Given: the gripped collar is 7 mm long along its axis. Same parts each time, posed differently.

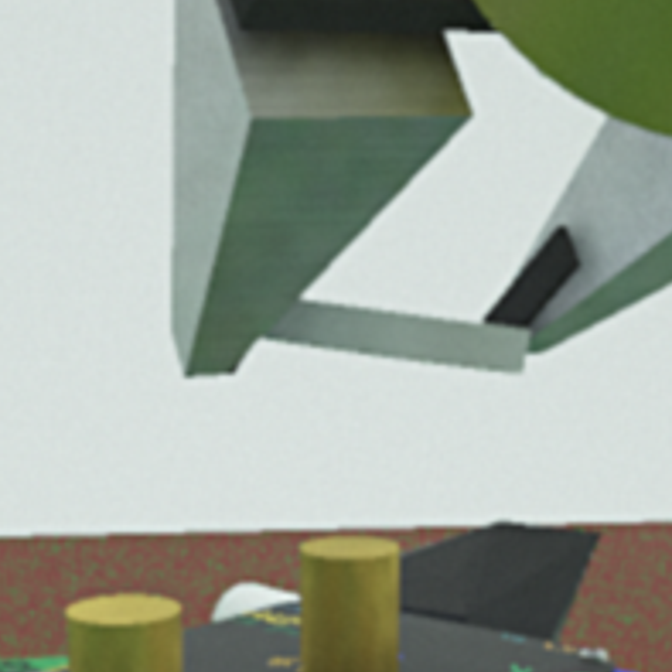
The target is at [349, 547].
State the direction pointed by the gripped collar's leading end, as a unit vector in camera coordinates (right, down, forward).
[-0.13, 0.98, 0.16]

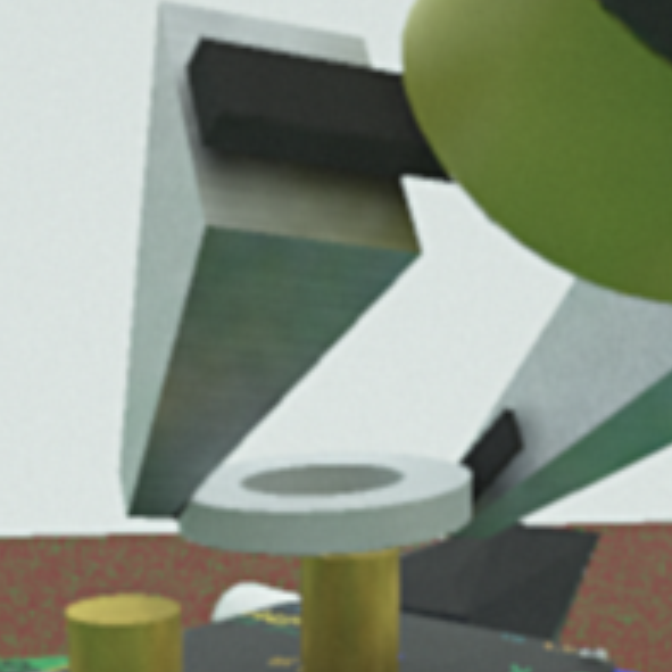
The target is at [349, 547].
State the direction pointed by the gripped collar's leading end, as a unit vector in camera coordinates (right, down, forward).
[0.05, 0.97, 0.26]

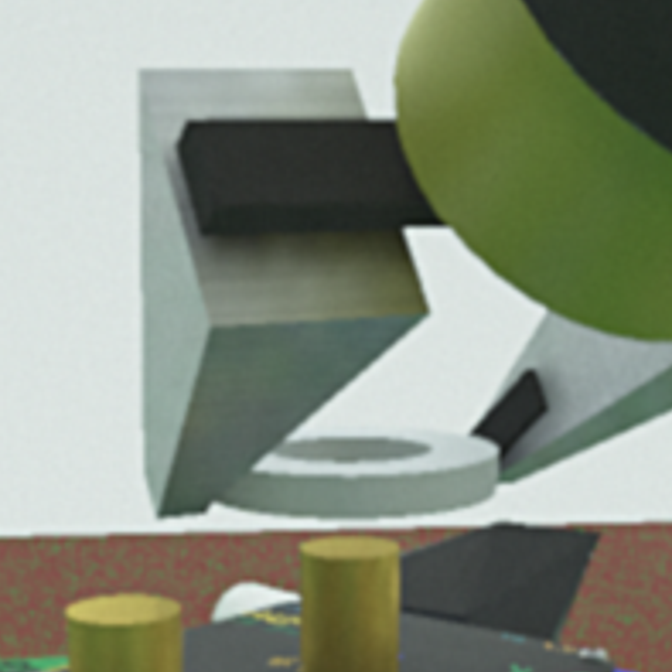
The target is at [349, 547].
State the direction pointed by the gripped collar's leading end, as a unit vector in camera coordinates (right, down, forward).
[0.01, 0.97, 0.24]

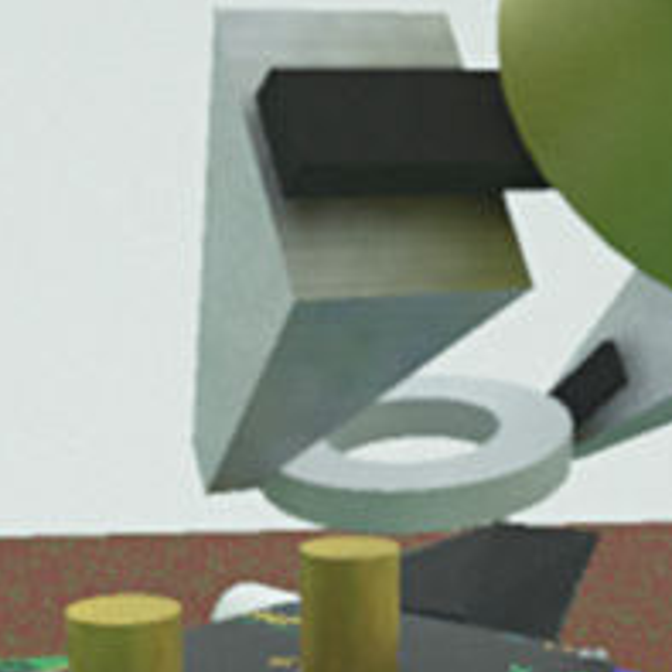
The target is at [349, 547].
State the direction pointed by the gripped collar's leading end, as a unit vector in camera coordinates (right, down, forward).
[0.09, 0.89, 0.44]

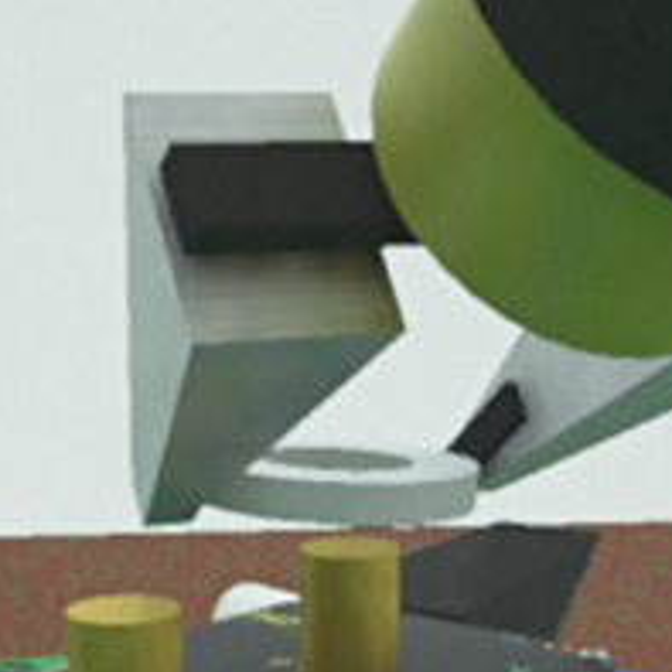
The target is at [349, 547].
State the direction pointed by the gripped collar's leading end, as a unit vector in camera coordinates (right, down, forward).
[-0.04, 0.97, 0.22]

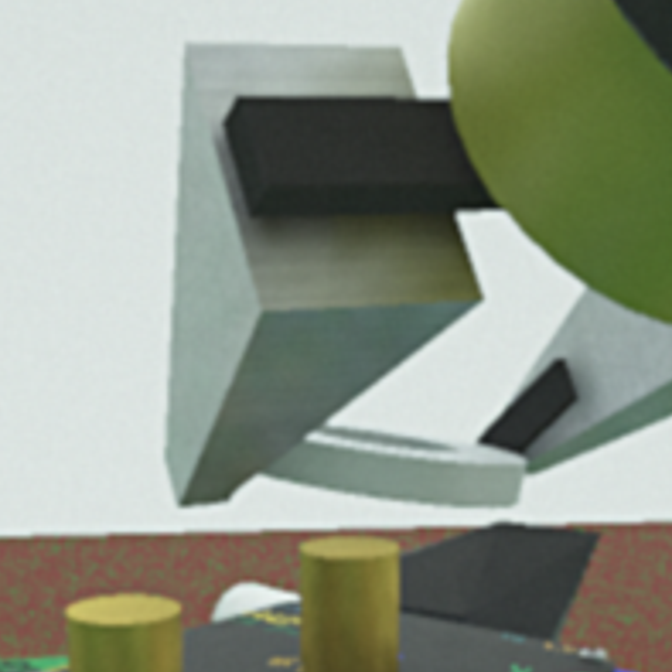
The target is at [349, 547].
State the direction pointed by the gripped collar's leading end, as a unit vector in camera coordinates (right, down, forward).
[-0.14, 0.97, 0.18]

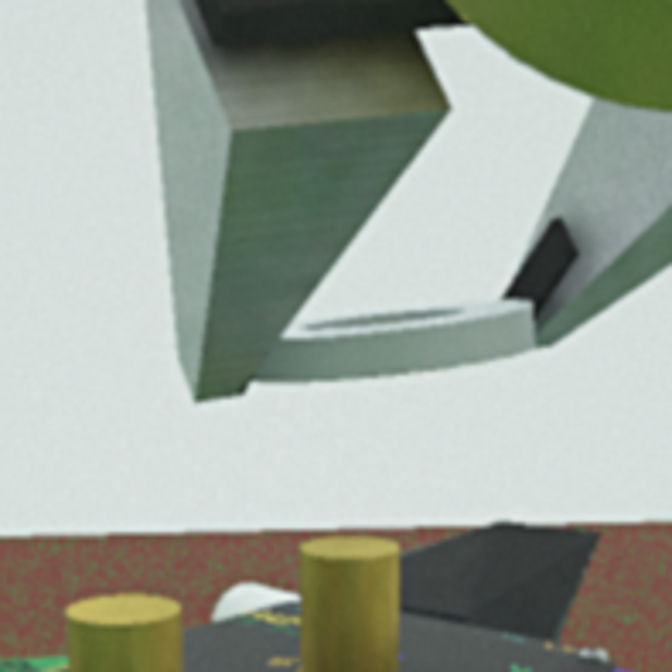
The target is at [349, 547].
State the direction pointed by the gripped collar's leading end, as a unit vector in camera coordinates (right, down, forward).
[0.11, 0.97, 0.21]
